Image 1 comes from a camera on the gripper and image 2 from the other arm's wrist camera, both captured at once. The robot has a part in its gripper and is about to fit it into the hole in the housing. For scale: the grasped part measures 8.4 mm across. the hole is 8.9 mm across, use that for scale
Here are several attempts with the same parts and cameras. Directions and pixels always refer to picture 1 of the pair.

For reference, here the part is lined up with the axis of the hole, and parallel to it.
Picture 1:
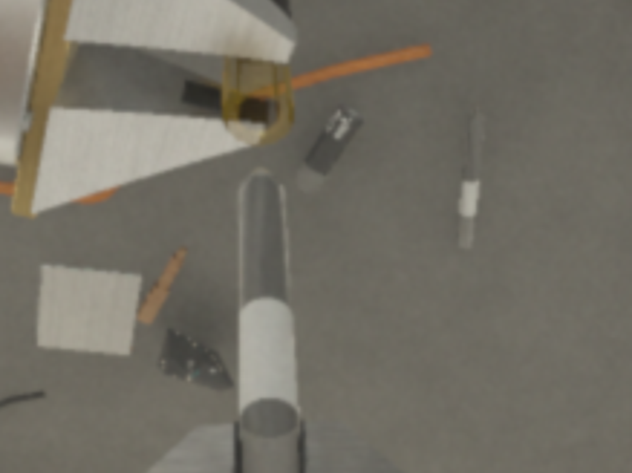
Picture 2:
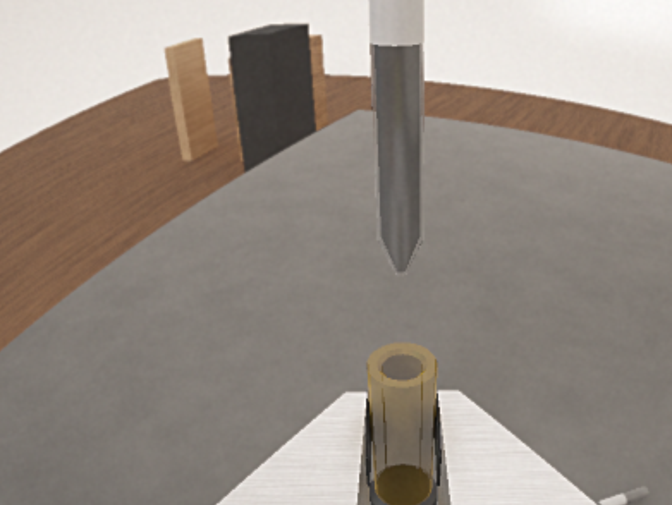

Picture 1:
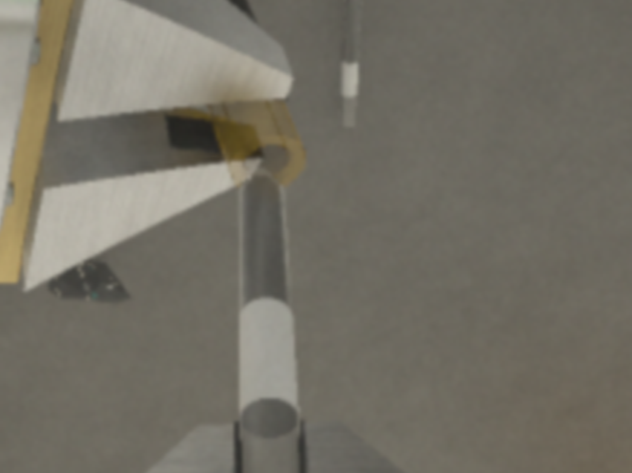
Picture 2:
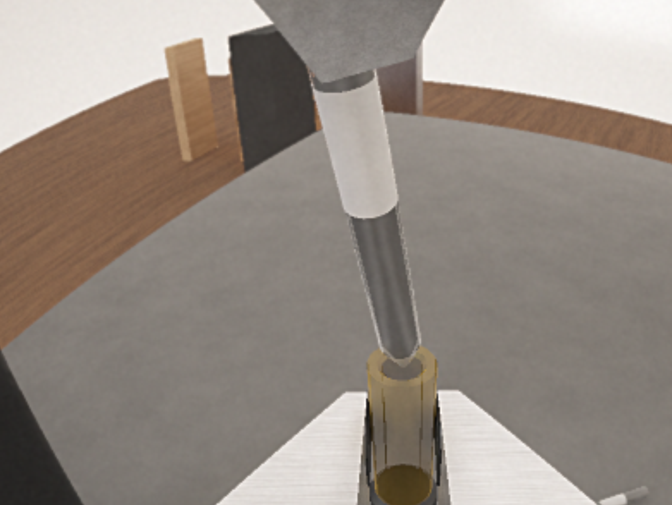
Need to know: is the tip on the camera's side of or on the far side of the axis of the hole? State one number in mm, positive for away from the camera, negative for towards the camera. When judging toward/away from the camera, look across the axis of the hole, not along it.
-1

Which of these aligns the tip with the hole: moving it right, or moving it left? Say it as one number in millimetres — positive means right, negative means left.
+2

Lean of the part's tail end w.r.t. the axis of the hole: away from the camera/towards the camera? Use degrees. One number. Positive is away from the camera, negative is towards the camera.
-14

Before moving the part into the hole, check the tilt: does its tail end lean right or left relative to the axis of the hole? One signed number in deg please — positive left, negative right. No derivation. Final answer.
+9
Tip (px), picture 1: (260, 171)
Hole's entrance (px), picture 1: (268, 164)
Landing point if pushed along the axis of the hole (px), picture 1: (258, 165)
